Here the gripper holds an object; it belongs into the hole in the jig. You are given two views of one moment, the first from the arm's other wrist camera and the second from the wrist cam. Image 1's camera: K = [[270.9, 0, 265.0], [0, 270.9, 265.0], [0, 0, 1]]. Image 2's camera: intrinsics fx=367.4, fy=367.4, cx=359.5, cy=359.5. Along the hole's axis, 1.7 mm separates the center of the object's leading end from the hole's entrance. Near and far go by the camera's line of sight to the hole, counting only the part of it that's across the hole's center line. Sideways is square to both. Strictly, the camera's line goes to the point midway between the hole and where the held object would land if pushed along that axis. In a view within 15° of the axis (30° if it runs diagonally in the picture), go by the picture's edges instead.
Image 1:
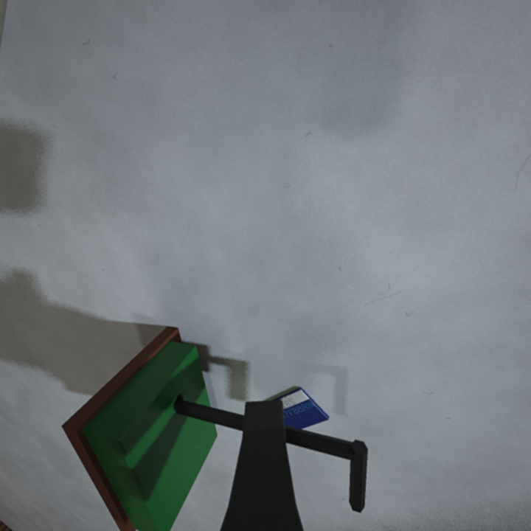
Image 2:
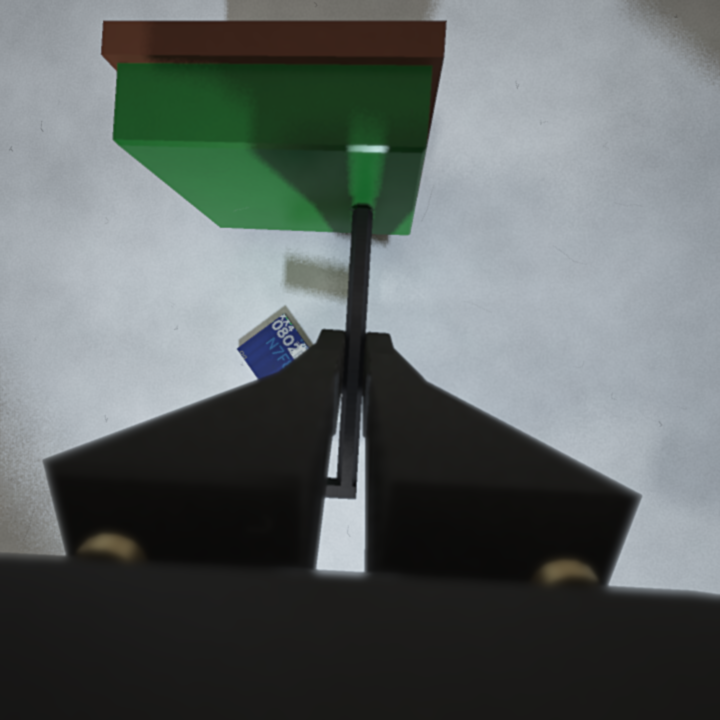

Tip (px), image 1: [178, 406]
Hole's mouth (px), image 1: [179, 401]
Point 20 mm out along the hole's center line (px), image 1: [214, 409]
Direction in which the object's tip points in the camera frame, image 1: [-0.94, -0.04, 0.34]
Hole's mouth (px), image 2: [361, 209]
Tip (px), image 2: [362, 210]
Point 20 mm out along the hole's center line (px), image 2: [357, 274]
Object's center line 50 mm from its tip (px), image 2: [352, 376]
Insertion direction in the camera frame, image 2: [0.07, -1.00, 0.00]
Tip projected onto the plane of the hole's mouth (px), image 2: [363, 205]
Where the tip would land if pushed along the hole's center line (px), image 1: [175, 405]
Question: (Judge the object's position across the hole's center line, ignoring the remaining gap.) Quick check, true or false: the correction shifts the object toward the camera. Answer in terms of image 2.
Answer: False
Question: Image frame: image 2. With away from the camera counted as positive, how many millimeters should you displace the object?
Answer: 3.3 mm
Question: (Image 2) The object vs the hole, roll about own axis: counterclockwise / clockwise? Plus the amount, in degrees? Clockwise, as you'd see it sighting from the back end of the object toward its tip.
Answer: Clockwise, 5°
